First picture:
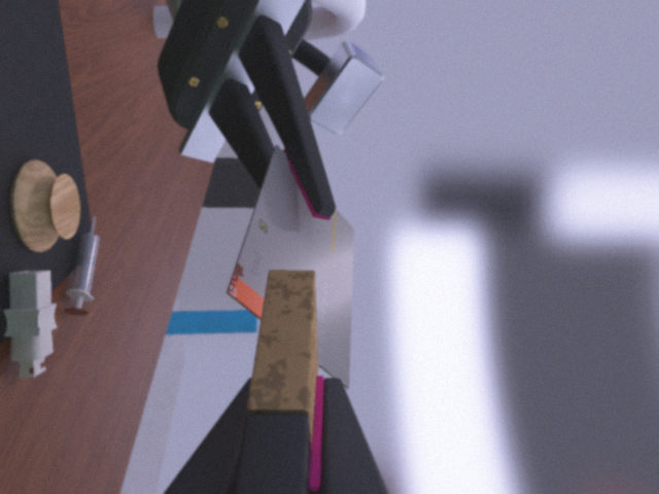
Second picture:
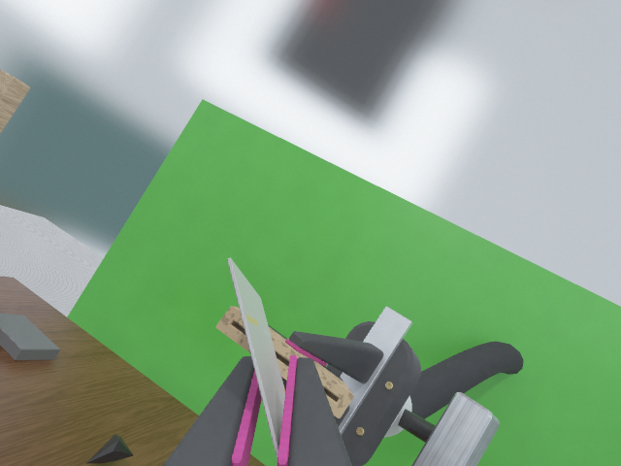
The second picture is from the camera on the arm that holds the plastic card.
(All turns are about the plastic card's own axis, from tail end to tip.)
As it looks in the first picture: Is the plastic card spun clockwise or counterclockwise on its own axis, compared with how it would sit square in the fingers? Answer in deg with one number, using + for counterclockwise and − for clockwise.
-17.8

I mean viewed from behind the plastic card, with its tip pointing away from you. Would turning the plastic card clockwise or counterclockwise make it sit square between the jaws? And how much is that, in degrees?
17.8° clockwise

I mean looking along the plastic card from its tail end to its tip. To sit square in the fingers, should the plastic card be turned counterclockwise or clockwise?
clockwise
